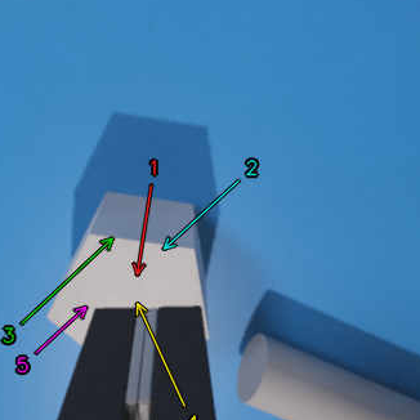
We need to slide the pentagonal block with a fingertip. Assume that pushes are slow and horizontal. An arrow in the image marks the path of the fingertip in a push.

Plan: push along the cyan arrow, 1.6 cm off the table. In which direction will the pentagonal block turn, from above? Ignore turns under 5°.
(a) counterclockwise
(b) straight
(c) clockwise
b
